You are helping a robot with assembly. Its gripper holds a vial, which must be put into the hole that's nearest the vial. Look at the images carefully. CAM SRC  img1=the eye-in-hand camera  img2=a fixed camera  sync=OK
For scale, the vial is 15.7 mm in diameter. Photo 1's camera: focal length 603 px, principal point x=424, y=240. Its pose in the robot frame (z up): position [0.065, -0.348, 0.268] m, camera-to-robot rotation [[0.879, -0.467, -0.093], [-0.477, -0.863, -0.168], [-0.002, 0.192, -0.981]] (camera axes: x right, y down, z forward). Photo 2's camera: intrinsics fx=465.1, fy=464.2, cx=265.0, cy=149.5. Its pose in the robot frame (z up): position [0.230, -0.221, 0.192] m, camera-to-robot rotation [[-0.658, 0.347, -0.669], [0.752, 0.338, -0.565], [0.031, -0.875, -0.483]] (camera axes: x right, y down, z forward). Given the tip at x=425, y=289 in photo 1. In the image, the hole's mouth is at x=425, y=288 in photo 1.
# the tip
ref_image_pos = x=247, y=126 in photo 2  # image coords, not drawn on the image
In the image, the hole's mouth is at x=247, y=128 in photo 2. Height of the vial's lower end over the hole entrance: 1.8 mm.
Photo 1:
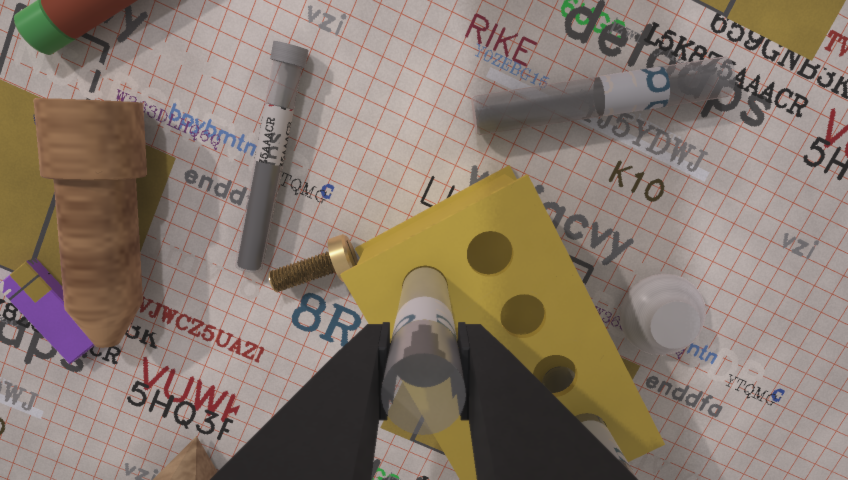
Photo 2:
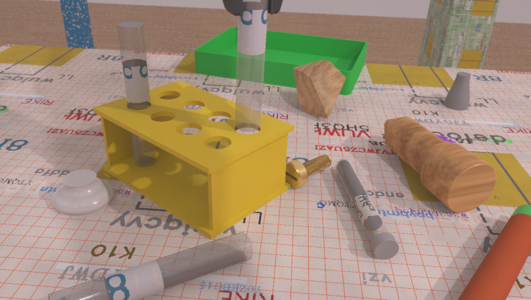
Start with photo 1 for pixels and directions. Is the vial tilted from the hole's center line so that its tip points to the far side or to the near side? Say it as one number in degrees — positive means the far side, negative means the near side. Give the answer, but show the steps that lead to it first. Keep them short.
If it were straight, the vial would be seen about 16° from end-on
It's seen about 11° from end-on
Its tail end leans 16 - 11 = 5° to the near side, so its tip points to the far side
Final answer: 5
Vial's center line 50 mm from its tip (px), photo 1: x=424, y=325
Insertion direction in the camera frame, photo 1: [0.00, -0.19, 0.98]
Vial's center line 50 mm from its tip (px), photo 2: x=251, y=49
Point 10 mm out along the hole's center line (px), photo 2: x=247, y=114
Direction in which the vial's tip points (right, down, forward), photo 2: [-0.06, 0.84, 0.54]
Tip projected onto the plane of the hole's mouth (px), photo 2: x=247, y=128
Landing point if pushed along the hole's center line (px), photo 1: x=425, y=287
